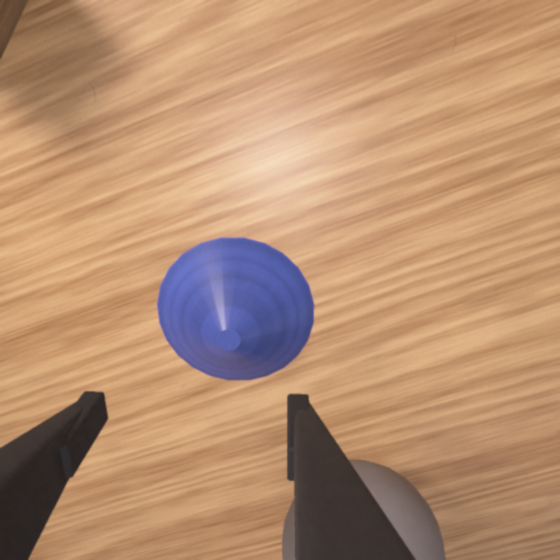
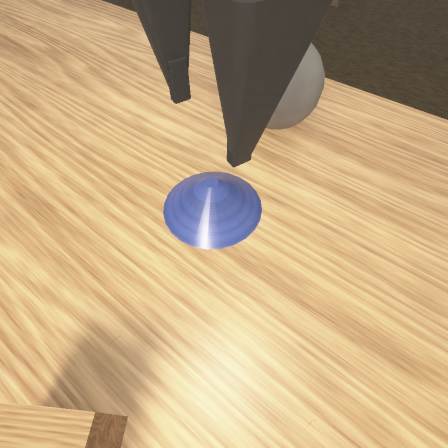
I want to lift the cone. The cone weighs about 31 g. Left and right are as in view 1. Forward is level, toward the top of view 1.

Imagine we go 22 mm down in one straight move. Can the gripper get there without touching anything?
Yes.
